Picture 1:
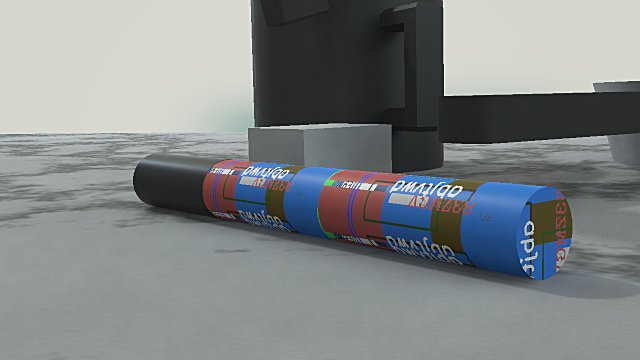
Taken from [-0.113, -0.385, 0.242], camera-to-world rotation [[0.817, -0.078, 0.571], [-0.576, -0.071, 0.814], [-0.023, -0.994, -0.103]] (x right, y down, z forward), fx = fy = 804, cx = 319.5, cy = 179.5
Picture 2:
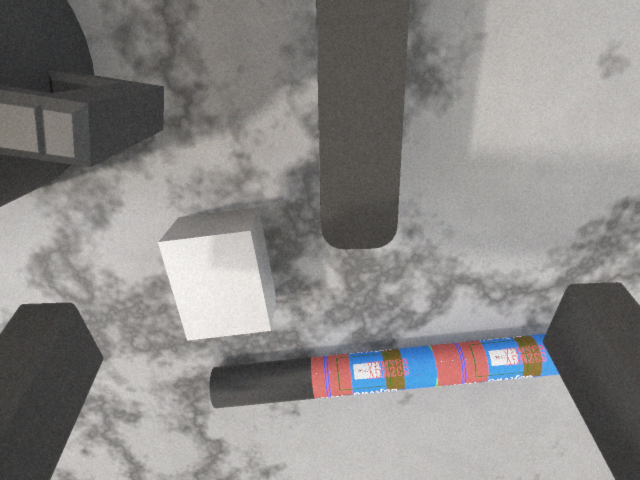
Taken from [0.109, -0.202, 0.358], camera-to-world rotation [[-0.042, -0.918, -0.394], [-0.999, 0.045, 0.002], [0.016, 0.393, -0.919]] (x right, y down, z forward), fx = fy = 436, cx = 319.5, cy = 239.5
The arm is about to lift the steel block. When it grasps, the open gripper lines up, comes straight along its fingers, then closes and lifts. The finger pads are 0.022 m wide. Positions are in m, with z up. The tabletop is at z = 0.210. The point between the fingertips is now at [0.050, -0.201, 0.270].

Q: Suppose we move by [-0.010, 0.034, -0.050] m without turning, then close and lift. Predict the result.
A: It's held firmly, and lifts cleanly.

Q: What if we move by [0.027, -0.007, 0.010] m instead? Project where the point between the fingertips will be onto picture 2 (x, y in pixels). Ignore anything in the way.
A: [353, 234]

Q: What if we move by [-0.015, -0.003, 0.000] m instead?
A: [337, 370]

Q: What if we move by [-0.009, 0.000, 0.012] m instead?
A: [324, 386]

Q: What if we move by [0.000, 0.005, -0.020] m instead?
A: [302, 282]
